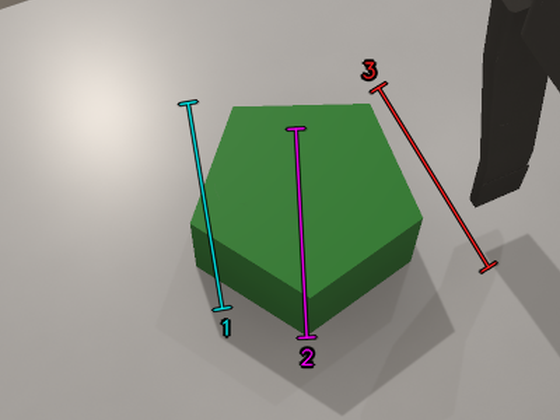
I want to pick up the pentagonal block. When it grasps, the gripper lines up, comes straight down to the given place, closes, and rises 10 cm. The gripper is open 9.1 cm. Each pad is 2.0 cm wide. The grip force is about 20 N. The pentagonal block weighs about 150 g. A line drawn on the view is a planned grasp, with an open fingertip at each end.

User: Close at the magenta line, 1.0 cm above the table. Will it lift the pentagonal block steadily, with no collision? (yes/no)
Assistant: yes
